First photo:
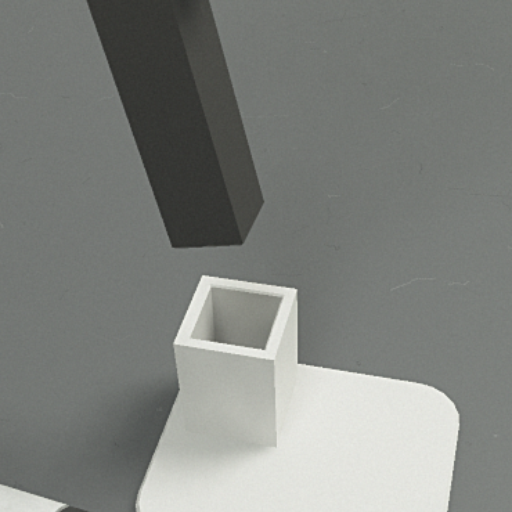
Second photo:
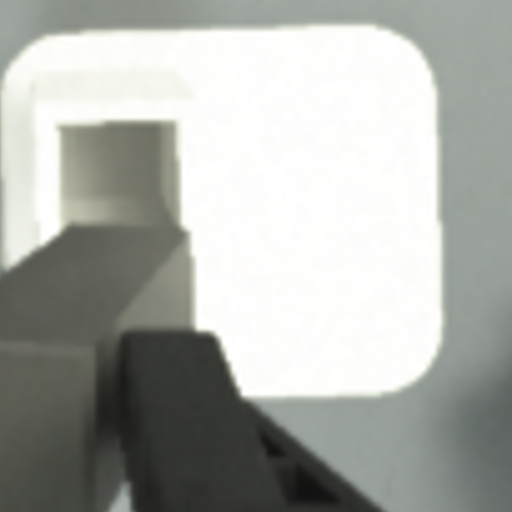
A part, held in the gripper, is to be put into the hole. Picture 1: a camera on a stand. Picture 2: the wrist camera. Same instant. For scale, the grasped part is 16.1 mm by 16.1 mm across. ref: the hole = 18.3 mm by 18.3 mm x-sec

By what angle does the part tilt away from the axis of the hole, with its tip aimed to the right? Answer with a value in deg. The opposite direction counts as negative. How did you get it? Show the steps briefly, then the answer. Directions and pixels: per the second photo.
Tip at (133, 287)
50 mm back along its center line: (49, 383)
If it were straight, that would be at (171, 435)
The difference has a component of 121.0 px to the left
At about 10.16 px/mm, that's 121.0 / 10.16 = 11.9 mm
Its back end leans asin(11.9 / 50) = 14° that way, so its tip points to the right
So: 14
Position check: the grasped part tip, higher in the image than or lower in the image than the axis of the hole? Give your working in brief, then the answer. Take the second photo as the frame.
Tip at (133, 287), hole at (119, 183)
Gap along the axis ≈ 32.4 mm
Pushed straight in, it lands at (117, 224)
Its miss has a component of 41.4 px toward the bottom of the picture
Scale that way ≈ 6.67 px/mm
Offset = 41.4 / 6.67 = 6.2 mm
So: lower
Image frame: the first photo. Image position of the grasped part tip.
(219, 227)
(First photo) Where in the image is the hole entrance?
(236, 315)
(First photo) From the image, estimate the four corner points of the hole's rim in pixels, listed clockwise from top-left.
(210, 285), (282, 295), (264, 348), (189, 336)
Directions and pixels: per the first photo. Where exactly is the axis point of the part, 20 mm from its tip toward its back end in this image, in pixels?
(194, 144)
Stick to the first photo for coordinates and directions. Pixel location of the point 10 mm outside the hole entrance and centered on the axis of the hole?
(234, 285)
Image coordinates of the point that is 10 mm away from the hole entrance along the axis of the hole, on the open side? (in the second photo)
(123, 198)
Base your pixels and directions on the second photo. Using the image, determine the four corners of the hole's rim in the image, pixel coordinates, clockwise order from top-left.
(56, 123), (178, 120), (182, 242), (59, 245)
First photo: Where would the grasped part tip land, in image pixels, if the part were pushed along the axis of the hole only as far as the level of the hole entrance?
(228, 333)
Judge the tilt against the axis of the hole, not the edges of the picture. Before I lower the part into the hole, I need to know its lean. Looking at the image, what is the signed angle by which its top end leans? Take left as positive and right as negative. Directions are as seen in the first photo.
11°
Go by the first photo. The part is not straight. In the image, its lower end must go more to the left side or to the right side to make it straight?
left
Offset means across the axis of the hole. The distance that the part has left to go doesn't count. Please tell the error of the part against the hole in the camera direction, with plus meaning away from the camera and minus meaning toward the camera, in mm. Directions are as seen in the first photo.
-5.8 mm
